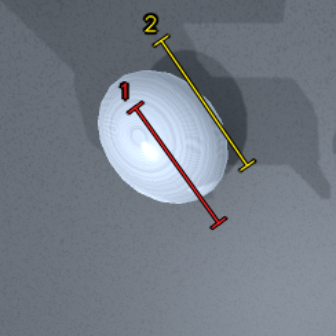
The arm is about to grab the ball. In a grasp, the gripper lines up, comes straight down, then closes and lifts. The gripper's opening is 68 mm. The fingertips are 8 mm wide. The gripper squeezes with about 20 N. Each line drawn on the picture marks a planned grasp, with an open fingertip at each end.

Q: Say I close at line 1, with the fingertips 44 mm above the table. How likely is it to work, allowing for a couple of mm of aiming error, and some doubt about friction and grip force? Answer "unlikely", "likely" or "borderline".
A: unlikely
